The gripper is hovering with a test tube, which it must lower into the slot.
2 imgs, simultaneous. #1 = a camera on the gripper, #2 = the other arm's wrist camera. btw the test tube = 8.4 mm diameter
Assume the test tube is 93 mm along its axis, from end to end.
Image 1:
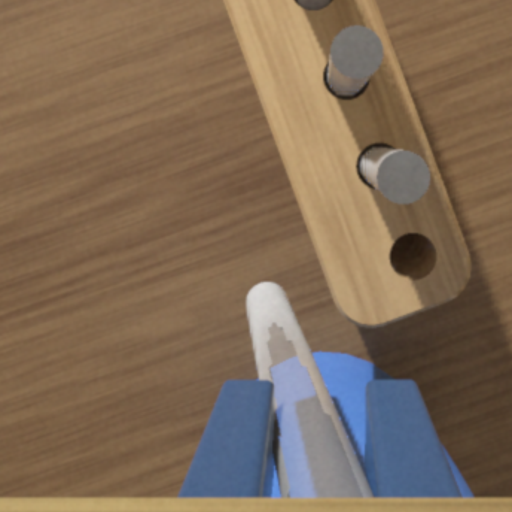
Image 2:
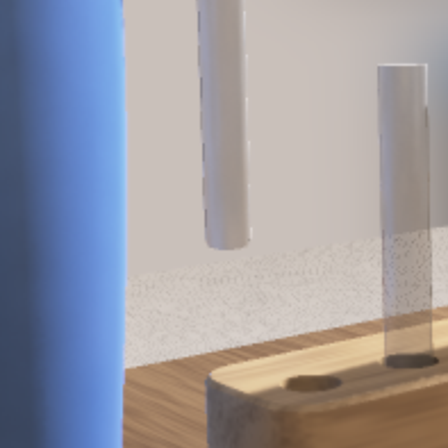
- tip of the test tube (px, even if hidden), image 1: (266, 302)
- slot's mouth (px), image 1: (413, 256)
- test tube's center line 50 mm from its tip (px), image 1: (291, 383)
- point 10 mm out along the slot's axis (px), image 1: (418, 263)
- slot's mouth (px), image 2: (311, 383)
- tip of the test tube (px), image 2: (228, 243)
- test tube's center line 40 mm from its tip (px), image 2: (221, 26)
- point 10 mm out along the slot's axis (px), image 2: (309, 323)
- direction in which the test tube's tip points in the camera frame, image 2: [0.02, 0.97, 0.25]
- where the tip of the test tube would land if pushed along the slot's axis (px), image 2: (231, 343)
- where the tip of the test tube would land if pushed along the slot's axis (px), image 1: (272, 285)
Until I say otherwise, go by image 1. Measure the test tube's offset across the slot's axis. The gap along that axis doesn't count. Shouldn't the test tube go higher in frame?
Yes
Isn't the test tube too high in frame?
No
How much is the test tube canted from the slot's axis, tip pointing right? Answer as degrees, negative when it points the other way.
-8
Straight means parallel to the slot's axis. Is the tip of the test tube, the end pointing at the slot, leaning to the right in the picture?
No
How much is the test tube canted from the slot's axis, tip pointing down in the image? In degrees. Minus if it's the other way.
-1
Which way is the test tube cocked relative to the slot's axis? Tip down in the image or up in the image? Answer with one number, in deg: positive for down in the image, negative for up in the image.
-1
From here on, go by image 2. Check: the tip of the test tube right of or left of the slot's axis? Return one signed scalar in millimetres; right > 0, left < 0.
-14
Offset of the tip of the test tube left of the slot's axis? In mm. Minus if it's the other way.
14
